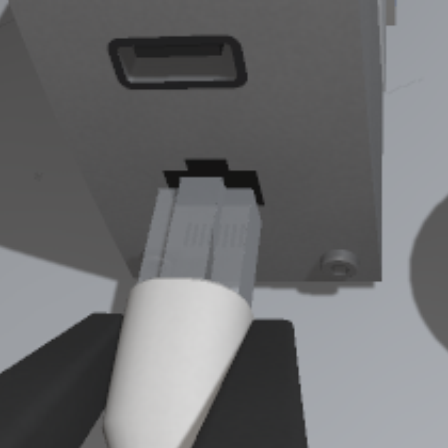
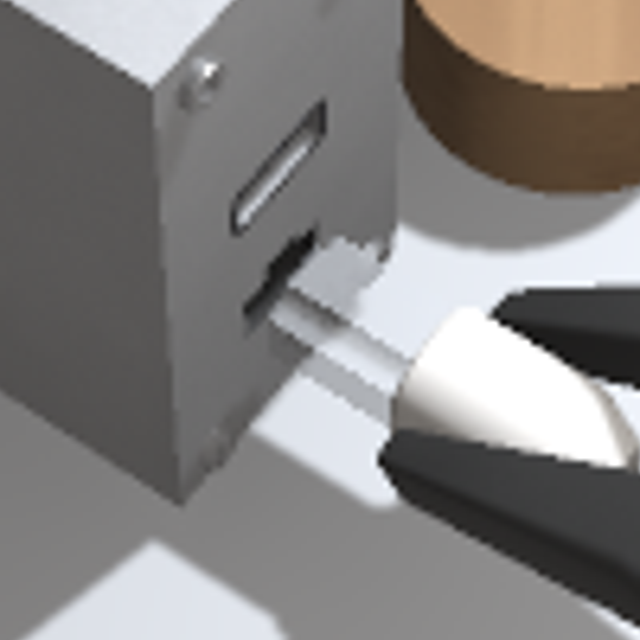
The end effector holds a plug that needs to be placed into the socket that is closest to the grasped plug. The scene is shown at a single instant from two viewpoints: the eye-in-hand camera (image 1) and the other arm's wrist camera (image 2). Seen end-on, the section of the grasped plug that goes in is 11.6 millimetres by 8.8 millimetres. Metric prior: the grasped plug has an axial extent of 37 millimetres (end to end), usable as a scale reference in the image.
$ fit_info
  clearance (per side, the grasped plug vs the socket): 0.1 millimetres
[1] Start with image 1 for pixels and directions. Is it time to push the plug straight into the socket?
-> Yes. It's lined up and straight, so slide it straight in.
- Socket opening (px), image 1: [214, 188]
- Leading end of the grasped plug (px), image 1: [211, 204]
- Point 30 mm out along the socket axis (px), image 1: [176, 412]
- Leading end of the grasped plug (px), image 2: [301, 293]
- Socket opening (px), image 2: [281, 280]
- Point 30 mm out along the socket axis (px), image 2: [534, 437]
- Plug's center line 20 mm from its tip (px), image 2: [470, 396]
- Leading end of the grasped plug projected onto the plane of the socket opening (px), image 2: [281, 280]
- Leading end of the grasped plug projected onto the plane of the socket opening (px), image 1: [214, 188]
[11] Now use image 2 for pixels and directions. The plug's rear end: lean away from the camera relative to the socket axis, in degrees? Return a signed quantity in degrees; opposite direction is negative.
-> 0
